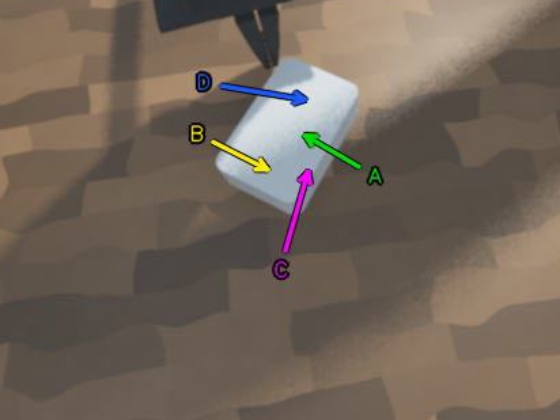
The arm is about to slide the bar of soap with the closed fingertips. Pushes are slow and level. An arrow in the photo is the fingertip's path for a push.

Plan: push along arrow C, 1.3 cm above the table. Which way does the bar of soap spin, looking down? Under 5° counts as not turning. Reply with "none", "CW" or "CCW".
CCW

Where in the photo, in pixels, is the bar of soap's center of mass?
[292, 133]

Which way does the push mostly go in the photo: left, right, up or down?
up
